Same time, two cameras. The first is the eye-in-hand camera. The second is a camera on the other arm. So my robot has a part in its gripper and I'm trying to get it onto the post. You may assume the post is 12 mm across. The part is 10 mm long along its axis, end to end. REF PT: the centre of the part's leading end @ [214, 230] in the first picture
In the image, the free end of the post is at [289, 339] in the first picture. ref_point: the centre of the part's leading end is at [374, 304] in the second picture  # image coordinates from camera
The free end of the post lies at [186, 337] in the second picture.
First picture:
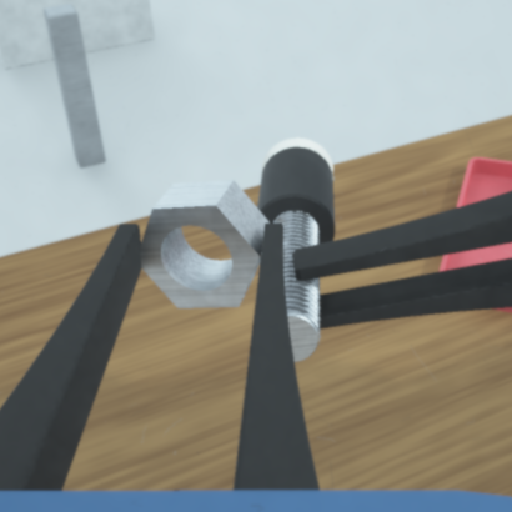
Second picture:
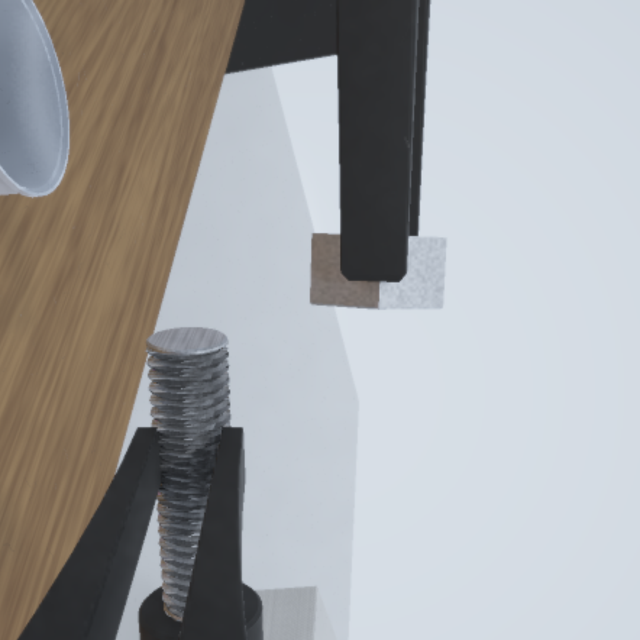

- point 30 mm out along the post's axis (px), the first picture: [284, 450]
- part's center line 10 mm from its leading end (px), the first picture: [196, 258]
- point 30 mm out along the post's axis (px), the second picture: [175, 119]
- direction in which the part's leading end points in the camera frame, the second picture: [-0.03, 0.99, 0.15]
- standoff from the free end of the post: 3 mm
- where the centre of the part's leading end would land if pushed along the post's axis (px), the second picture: [374, 320]
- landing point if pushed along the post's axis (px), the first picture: [216, 223]
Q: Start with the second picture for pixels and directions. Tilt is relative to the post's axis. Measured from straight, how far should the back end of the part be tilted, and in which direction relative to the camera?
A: 11°, toward the camera
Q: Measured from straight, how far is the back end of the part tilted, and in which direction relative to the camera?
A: 11°, away from the camera
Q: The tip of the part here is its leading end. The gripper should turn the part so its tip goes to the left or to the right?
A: So the tip goes to the right.
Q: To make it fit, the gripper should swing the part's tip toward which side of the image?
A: Right
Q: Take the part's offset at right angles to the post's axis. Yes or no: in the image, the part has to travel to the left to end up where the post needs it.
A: Yes
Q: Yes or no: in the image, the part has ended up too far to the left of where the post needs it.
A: No
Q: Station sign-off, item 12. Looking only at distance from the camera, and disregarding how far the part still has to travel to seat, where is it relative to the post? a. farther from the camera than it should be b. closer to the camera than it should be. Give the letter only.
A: a
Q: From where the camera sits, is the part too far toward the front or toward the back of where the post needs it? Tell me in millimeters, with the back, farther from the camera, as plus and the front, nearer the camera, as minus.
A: +7 mm
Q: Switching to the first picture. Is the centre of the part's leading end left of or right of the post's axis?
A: left
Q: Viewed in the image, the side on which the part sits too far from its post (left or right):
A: Left
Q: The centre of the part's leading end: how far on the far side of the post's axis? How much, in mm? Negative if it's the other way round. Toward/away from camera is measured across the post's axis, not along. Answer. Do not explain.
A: -23
